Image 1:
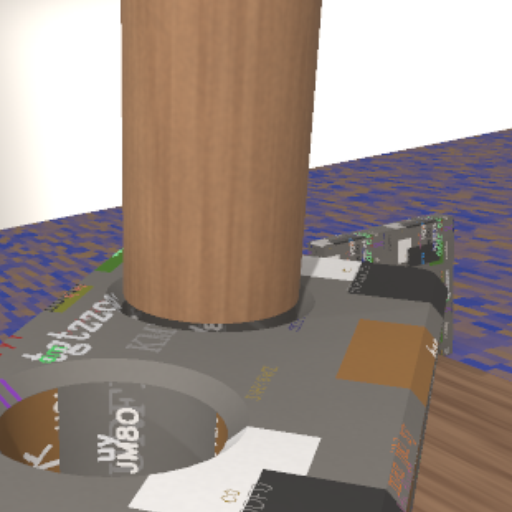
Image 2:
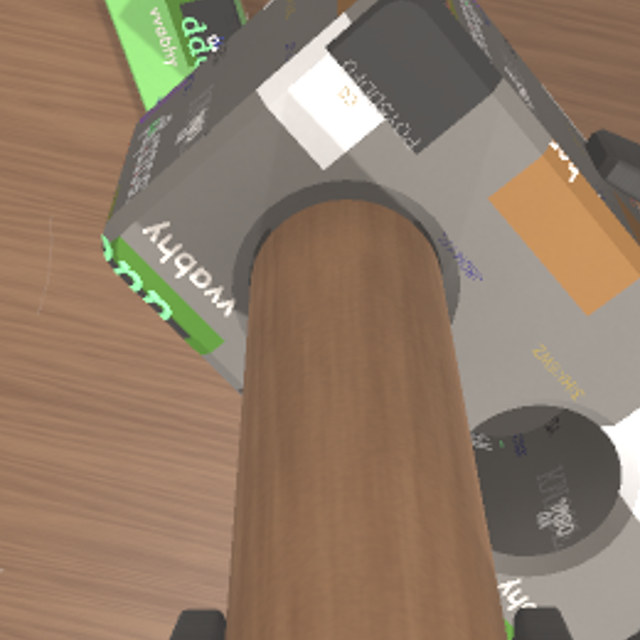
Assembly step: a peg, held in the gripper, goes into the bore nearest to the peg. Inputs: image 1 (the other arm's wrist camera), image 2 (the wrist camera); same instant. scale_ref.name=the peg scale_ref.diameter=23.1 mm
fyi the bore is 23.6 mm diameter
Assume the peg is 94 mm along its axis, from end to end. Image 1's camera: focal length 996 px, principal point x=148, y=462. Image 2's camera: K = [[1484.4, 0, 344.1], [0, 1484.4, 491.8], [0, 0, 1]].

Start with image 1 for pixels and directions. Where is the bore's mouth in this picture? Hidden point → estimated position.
x=210, y=295

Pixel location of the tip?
x=210, y=292

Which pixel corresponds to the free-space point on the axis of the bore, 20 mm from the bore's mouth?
x=217, y=139

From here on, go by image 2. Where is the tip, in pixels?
x=346, y=290

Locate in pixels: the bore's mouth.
x=346, y=289

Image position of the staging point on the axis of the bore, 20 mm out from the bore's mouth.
x=350, y=365

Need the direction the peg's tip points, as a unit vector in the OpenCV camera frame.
[-0.02, -0.54, 0.84]

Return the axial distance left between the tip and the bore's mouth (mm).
0.3 mm

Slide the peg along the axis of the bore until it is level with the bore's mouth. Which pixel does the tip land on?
x=346, y=289

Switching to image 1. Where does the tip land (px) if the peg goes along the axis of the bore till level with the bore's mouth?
x=210, y=295

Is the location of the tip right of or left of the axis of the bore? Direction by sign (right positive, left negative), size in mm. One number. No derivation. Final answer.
0.1

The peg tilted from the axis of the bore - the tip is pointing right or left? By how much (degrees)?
Right, 1 degree

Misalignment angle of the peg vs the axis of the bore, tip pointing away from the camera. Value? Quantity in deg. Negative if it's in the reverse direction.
0

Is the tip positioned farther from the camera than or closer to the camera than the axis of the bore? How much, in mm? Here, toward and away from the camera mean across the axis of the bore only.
0.0 mm

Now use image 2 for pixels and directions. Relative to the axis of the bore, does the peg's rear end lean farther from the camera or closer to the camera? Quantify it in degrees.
Farther, 1 degree
